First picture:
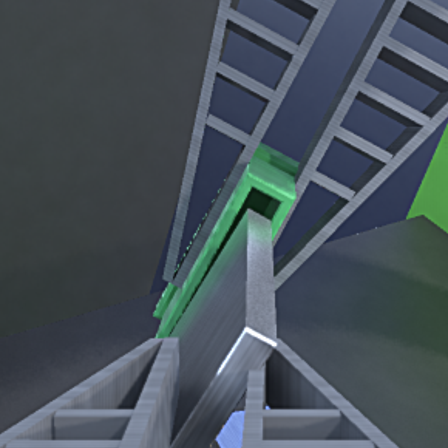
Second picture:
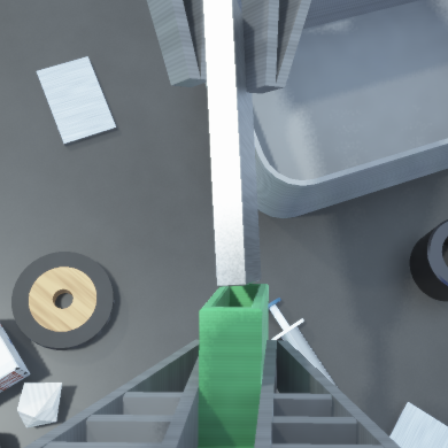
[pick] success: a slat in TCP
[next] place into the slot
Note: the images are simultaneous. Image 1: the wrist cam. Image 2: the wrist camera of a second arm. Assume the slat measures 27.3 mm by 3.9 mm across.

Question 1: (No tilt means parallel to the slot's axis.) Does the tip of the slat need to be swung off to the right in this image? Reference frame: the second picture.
No.
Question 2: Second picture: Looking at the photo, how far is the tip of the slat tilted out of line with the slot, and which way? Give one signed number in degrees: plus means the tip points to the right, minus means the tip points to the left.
4°
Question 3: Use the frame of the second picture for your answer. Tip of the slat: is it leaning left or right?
Right.
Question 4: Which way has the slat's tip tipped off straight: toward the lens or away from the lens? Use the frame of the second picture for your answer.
Toward the lens, by 5°.
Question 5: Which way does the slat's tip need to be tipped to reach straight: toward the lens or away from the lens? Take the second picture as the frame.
Away from the lens, by 5°.
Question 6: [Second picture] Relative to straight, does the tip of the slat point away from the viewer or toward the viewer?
toward
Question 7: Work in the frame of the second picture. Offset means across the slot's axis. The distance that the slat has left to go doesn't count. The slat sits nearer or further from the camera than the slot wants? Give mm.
Further, 2.0 mm.
